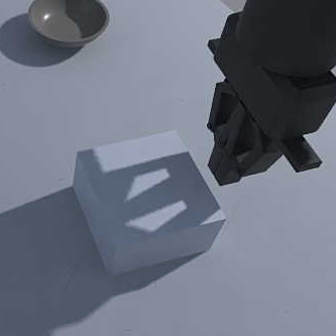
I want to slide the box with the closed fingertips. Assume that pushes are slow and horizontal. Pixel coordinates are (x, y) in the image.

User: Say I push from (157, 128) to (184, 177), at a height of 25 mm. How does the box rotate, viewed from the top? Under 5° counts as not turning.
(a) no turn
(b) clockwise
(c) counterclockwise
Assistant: b

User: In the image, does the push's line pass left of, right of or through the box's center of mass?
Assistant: Right of it

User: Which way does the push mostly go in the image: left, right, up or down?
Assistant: down
